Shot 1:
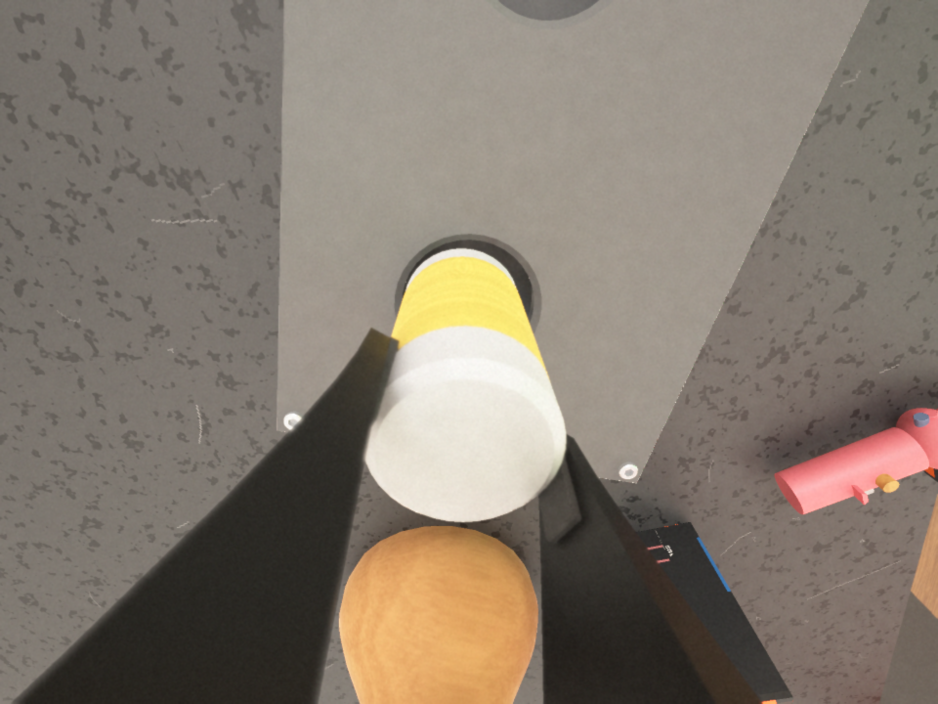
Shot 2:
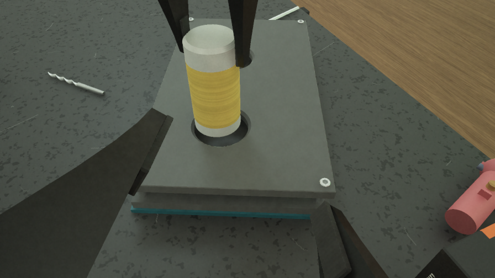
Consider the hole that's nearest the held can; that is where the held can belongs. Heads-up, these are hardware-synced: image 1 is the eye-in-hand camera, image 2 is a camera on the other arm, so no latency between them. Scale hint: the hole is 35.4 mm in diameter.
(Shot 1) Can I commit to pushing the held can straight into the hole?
Yes. It's lined up and straight, so push it straight in.
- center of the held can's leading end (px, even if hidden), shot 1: (461, 302)
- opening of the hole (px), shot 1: (468, 308)
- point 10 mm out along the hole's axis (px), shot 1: (469, 323)
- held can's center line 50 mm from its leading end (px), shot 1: (463, 410)
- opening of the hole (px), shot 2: (221, 124)
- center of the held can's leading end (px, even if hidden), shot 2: (218, 123)
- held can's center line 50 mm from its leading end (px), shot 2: (212, 55)
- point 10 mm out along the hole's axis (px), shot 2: (220, 113)
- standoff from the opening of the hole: 0.0002 m
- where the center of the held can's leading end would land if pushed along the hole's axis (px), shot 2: (218, 123)
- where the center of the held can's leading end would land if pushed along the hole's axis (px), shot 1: (461, 302)
